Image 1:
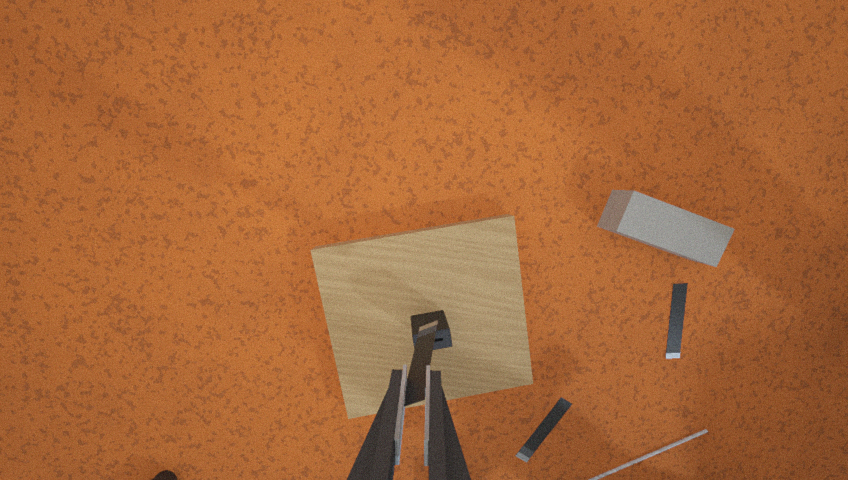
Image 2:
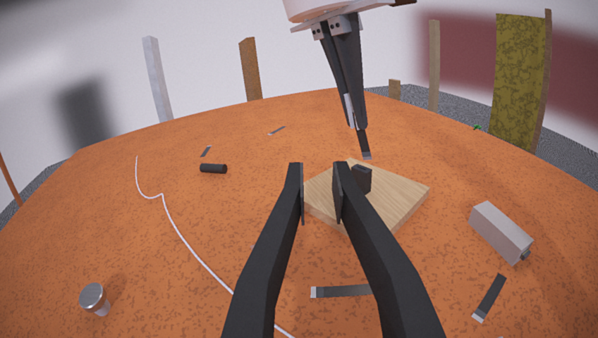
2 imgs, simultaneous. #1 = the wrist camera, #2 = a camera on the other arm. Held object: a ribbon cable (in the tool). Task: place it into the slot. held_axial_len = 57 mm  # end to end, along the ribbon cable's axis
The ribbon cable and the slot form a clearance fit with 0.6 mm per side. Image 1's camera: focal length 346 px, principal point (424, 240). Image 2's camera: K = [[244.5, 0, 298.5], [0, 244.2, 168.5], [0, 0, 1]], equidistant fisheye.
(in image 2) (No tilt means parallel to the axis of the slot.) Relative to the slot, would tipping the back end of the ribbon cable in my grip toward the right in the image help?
Yes
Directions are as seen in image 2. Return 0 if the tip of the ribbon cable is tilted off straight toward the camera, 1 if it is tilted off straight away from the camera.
0
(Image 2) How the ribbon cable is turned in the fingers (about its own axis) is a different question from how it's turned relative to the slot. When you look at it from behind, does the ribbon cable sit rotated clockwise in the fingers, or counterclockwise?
counterclockwise
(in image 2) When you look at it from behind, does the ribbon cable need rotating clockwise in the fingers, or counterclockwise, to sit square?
clockwise
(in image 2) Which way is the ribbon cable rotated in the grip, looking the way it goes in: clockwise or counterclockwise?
counterclockwise
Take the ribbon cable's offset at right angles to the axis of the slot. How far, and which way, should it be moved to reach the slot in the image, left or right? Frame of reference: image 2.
6.7 mm left
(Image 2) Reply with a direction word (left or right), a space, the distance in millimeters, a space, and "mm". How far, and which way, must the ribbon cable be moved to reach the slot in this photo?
left 6.7 mm
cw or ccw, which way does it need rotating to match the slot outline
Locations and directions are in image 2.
cw
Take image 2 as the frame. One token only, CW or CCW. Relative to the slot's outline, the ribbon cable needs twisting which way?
CW
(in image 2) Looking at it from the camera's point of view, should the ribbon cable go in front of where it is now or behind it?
front
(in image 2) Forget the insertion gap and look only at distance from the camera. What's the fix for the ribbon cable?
Move it toward the camera.
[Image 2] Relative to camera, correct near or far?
Near
